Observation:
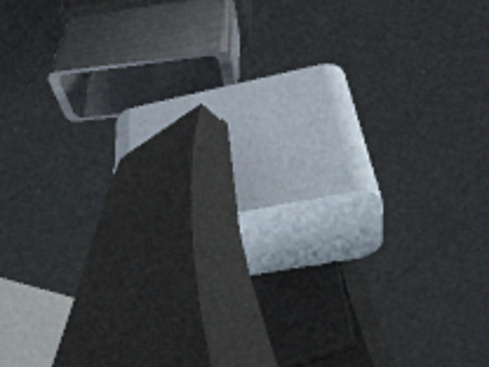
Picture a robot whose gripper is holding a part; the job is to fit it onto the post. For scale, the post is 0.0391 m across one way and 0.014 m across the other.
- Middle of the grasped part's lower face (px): (231, 121)
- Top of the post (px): (141, 88)
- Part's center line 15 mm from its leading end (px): (237, 179)
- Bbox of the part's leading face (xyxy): [110, 58, 347, 173]
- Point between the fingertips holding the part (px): (237, 189)
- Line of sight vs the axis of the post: 41°
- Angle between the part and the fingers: 0°
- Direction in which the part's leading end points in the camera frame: [0.00, -0.80, 0.59]
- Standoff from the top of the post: 10.5 mm
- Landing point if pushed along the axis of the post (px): (233, 86)
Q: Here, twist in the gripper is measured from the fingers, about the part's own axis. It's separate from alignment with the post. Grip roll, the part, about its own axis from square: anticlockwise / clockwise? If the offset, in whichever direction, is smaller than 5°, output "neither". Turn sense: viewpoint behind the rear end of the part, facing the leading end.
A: Clockwise
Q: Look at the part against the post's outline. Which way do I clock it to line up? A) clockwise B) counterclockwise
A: A
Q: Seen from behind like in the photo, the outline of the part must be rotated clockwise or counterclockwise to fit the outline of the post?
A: clockwise
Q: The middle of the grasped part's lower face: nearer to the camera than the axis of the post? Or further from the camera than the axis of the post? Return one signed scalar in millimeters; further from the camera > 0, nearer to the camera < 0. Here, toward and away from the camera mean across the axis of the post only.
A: -3.6
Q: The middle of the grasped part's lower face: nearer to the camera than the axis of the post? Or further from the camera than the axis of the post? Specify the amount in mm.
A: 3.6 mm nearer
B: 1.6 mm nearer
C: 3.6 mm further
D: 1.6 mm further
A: A
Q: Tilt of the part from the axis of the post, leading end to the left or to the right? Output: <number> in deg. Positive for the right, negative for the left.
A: -7
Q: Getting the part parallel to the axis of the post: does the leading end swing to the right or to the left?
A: Right
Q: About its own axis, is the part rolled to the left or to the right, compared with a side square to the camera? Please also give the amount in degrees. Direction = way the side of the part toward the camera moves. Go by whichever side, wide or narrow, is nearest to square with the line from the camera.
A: Left, 6°
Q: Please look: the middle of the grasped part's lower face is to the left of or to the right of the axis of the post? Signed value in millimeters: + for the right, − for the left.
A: 18.9
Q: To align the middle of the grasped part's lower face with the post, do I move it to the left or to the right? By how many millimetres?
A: Left, 18.9 mm
